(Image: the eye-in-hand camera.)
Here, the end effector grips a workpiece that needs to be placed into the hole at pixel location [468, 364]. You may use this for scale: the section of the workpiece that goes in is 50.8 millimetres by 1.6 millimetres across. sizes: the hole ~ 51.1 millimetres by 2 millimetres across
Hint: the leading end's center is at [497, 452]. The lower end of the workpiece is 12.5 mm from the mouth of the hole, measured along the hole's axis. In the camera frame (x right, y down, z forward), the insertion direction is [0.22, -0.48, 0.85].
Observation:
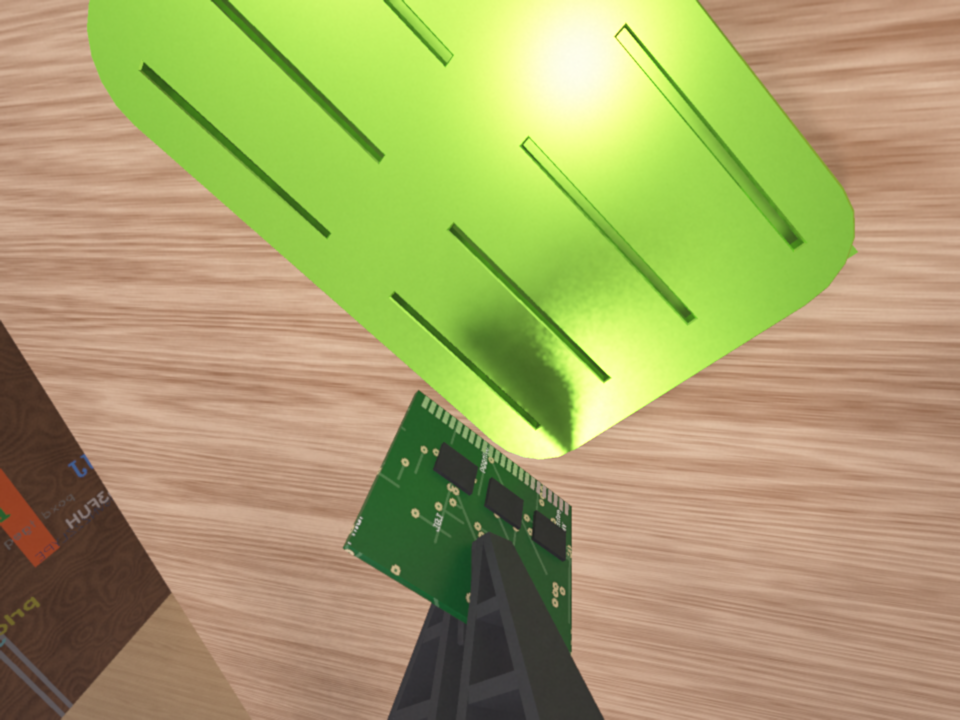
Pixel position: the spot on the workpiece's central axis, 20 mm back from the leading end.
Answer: [484, 521]

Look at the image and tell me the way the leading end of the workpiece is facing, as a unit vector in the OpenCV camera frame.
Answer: [0.17, -0.55, 0.82]

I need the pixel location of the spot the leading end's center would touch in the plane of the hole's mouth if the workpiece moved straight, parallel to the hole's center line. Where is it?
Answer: [506, 421]

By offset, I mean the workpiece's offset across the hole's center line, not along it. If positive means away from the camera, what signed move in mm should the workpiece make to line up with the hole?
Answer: -12.9 mm

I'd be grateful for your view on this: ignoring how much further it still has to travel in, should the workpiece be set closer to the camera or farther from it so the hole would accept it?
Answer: closer

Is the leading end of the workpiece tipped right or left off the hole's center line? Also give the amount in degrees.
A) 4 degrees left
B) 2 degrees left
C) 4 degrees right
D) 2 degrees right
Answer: A

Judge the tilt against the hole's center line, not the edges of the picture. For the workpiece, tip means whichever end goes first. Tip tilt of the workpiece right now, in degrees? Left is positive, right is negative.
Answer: +4°

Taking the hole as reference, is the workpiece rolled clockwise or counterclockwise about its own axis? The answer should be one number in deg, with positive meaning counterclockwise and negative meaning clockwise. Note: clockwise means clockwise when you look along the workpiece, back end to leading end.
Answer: 0

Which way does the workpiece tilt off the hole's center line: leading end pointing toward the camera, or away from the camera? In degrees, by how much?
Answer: 4 degrees toward
